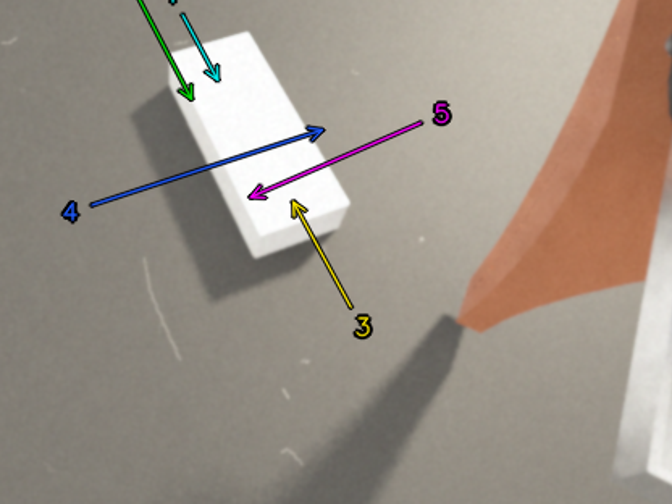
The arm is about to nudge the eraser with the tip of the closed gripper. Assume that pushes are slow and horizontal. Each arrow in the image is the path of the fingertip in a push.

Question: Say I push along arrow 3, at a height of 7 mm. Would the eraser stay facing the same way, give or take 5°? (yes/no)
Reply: yes
